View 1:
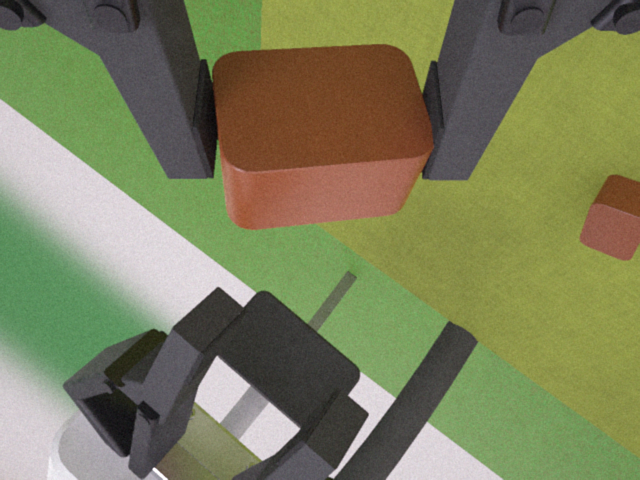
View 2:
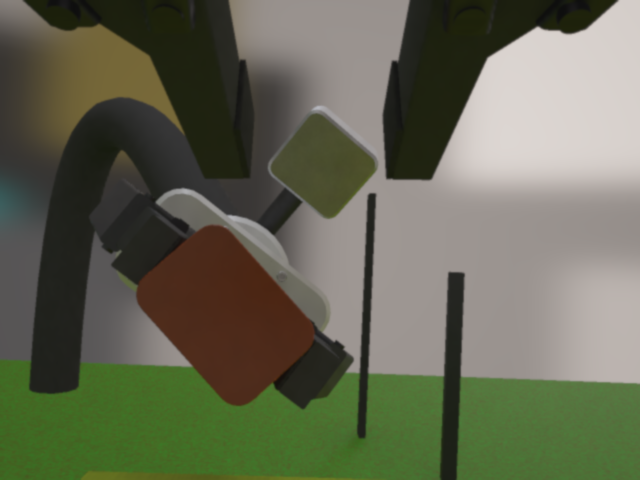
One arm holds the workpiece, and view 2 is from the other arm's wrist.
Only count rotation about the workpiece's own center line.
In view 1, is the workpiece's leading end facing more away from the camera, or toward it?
away

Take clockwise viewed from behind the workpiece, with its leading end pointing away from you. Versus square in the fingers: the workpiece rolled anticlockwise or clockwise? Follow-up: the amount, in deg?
10° anticlockwise

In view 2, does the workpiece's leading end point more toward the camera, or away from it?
toward
